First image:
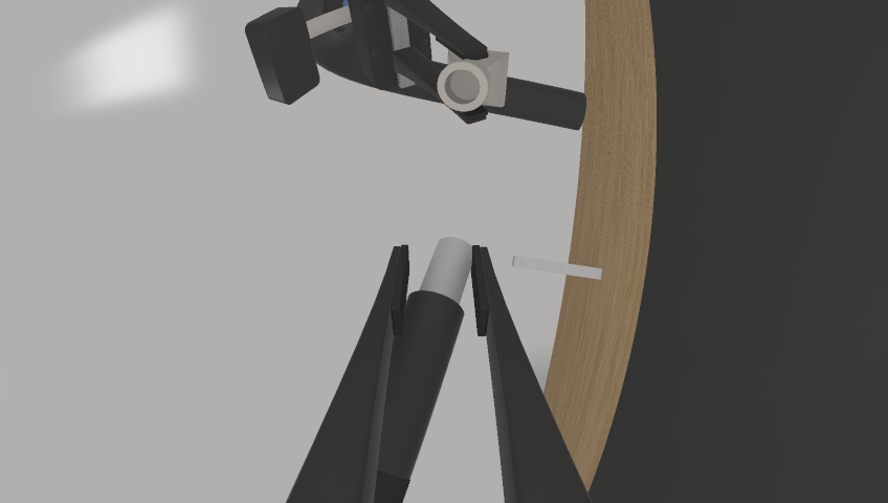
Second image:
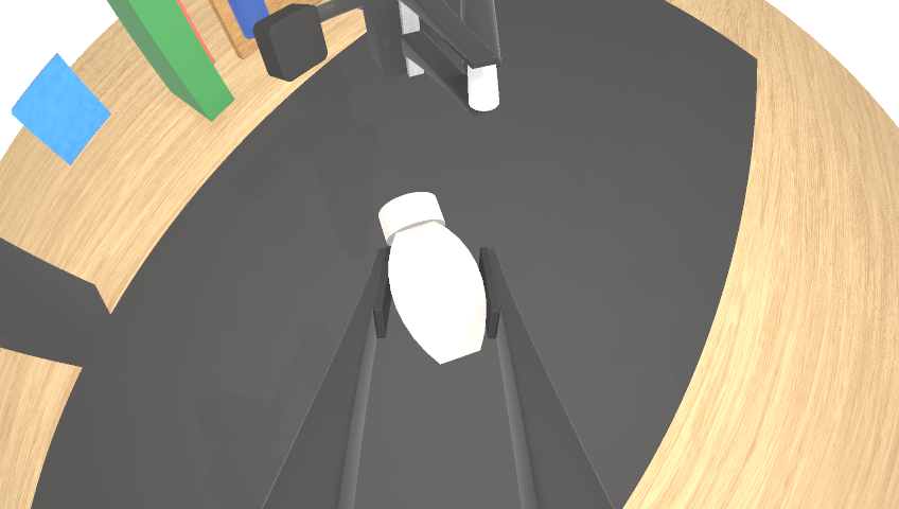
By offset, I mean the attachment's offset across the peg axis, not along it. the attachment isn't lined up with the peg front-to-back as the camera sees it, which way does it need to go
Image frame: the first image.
back, away from the camera

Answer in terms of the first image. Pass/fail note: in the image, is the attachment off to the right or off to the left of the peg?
Off to the left

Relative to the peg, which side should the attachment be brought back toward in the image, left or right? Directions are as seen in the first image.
Right

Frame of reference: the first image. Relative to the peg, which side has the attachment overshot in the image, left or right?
Left

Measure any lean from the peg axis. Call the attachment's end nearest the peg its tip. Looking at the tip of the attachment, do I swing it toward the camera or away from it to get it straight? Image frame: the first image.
Away

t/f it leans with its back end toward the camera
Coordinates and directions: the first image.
false

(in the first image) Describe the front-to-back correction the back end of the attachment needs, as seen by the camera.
Leaning toward the camera
